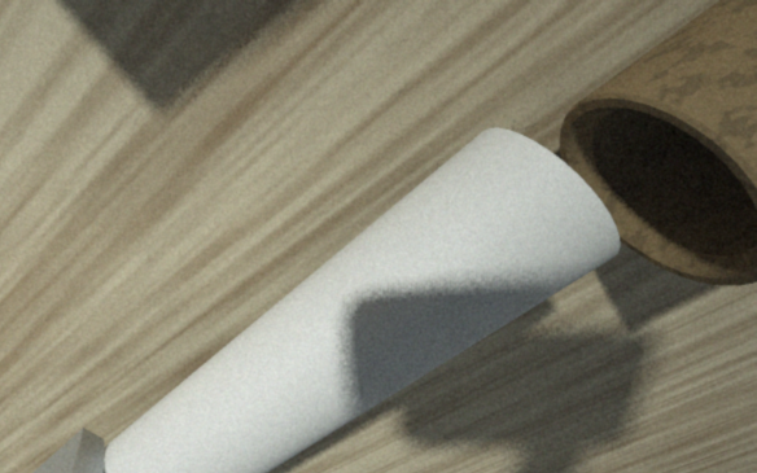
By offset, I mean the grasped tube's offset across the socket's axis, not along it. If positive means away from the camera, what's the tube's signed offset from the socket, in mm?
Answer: -7 mm

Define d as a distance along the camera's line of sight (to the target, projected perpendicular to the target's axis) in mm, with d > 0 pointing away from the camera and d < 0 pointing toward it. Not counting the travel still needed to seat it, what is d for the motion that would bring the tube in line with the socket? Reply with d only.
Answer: 7

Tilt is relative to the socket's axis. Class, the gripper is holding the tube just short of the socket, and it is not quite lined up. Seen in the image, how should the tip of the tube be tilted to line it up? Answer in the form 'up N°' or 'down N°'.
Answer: down 3.2°

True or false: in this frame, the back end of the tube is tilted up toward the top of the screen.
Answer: False

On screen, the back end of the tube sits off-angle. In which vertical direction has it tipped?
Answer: Down

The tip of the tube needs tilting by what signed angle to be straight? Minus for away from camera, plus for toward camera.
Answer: -2.1°

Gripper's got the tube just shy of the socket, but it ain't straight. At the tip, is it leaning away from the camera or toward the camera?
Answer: Toward

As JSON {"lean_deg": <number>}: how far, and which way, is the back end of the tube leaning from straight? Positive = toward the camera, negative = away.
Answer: {"lean_deg": -2.1}

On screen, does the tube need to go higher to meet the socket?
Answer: No

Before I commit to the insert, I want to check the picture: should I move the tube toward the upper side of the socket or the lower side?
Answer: Move it toward the lower side in the picture.
